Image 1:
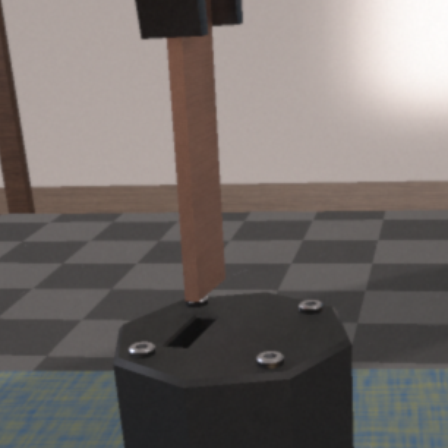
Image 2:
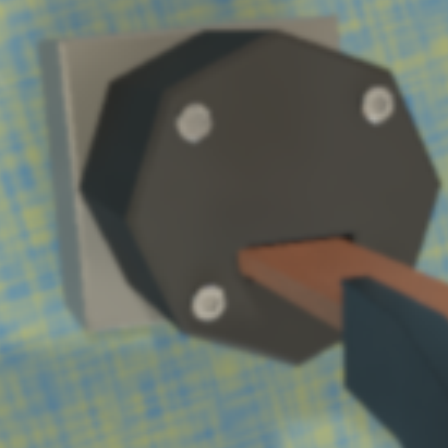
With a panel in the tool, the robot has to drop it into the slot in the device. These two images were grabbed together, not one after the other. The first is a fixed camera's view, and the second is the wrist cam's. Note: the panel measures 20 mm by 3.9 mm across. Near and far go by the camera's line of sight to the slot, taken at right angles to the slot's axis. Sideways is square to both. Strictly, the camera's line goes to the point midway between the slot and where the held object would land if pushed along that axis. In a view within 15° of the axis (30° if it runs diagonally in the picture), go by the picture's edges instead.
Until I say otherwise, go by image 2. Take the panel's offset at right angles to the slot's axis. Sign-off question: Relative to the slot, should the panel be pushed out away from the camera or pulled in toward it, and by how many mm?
Out away from the camera, 6.6 mm
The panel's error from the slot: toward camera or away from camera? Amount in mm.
Toward camera, 6.6 mm.
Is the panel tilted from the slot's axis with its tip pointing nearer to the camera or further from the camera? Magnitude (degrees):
1 degree further
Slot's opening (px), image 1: (191, 330)
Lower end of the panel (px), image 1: (206, 290)
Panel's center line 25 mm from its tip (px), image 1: (200, 198)
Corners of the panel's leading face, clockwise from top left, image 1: (185, 301), (212, 278), (225, 279), (199, 302)
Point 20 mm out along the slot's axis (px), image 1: (184, 259)
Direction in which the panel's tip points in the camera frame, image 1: [0.03, 0.92, 0.40]
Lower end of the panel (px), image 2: (289, 254)
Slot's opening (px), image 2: (303, 255)
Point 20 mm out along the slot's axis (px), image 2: (341, 274)
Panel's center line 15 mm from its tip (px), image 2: (316, 267)
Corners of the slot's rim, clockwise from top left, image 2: (248, 246), (354, 233), (356, 265), (250, 278)
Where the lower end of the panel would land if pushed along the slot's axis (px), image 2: (273, 245)
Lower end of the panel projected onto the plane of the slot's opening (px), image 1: (208, 323)
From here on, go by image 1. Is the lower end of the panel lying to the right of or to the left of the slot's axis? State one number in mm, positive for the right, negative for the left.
4.9
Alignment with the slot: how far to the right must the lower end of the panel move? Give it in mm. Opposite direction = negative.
-4.9
